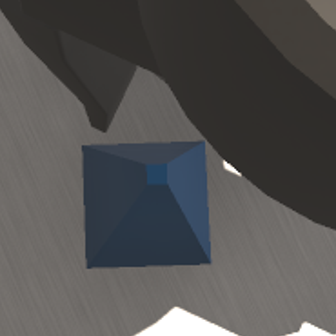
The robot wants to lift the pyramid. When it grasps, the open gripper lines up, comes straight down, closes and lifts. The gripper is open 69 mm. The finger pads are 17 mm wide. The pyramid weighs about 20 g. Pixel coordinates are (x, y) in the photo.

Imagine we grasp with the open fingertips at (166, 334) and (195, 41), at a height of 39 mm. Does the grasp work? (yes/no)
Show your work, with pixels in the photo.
Way in: clear.
The fingers overlap it by 16 mm from their tips.
Width at the pads: 13 mm
Once gripped, the pads press on it about 15° from head-on.
Weight: about 20 g
Center of mass: (148, 196), 2 mm horizontally from the middle of where it's gripped
The pads can hold that.
Answer: yes
